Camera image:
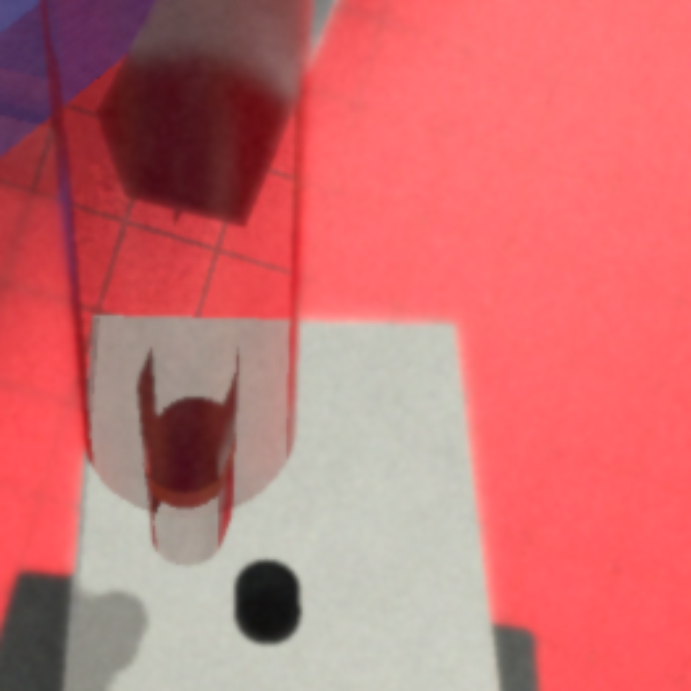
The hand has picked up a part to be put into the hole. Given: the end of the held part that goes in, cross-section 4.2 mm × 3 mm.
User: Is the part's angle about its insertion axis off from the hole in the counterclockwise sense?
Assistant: No.
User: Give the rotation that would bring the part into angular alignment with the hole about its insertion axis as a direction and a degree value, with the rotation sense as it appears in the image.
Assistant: anticlockwise 17.6 deg
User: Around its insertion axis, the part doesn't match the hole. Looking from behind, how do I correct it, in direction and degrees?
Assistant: Counter-clockwise by 17.6°
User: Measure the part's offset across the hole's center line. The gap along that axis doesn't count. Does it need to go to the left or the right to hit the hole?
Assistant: right
